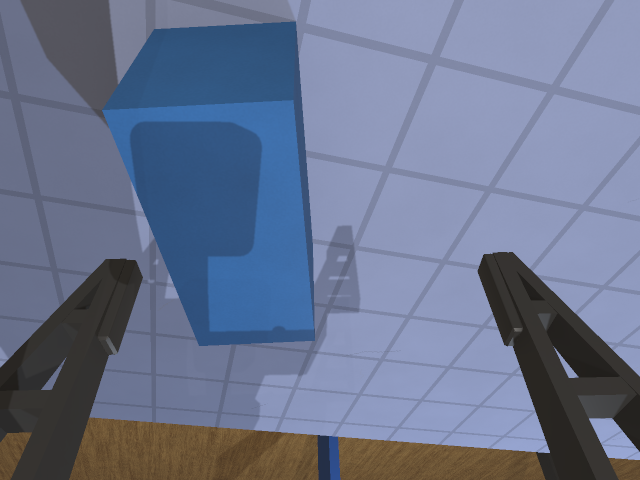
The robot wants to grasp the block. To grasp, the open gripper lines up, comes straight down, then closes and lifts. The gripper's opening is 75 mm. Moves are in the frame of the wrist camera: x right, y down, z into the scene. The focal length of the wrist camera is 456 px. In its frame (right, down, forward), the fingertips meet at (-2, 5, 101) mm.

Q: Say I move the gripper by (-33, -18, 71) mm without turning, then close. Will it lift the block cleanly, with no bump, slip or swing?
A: Yes.
